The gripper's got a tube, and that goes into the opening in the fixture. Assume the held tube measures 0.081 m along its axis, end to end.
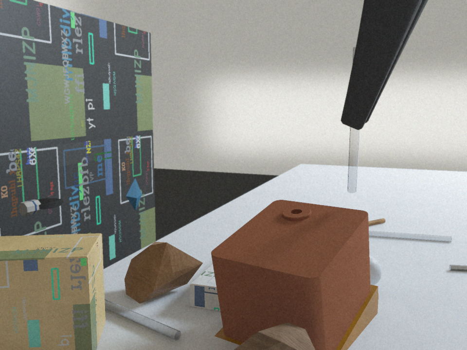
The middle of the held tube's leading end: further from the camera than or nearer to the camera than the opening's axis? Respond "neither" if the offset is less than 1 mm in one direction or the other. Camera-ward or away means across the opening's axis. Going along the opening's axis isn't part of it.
Further
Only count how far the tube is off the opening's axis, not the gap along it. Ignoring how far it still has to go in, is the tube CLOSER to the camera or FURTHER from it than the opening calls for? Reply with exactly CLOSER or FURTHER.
FURTHER
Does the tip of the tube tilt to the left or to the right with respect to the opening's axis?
Left
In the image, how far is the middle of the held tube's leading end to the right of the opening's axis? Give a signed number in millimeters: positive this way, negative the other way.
32
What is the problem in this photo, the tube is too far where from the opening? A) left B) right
B
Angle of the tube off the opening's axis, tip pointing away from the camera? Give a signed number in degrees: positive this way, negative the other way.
9
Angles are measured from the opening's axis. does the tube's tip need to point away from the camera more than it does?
no
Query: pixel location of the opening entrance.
[296, 211]
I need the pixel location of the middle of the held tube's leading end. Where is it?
[351, 190]
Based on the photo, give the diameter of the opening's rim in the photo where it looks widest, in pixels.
11 px
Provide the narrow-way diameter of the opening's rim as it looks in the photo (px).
5 px
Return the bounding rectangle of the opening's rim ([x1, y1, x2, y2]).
[290, 209, 302, 213]
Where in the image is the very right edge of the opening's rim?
[302, 211]
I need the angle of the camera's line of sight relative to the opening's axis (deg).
65°
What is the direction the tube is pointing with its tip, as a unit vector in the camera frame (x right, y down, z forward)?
[0.08, 0.87, 0.48]
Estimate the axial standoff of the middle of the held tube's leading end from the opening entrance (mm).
5 mm
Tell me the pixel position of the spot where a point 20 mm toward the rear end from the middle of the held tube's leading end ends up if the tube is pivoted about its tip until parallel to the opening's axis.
[350, 157]
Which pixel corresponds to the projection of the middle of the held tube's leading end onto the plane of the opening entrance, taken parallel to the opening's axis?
[352, 198]
